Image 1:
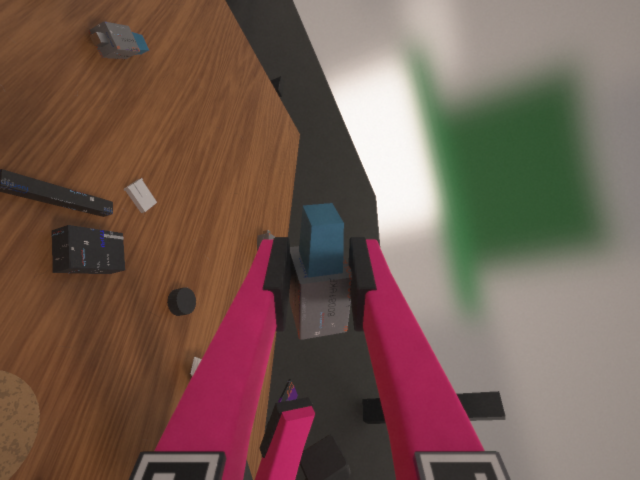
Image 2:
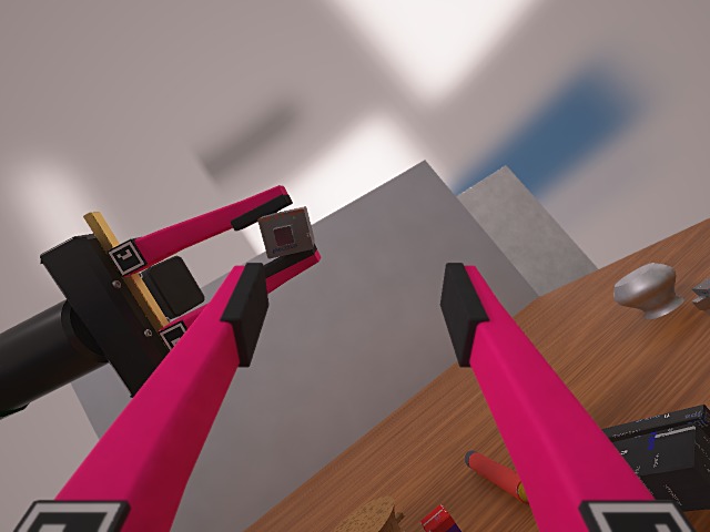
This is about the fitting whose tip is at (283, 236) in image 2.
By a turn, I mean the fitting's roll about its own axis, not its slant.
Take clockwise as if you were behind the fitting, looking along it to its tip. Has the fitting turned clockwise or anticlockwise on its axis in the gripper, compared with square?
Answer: Anticlockwise
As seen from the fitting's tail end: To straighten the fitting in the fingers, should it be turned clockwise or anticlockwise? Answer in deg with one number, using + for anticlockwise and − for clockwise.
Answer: -14
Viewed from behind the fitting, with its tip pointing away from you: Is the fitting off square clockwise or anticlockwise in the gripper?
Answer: Anticlockwise
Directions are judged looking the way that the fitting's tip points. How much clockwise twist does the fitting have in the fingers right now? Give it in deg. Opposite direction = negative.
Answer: -14
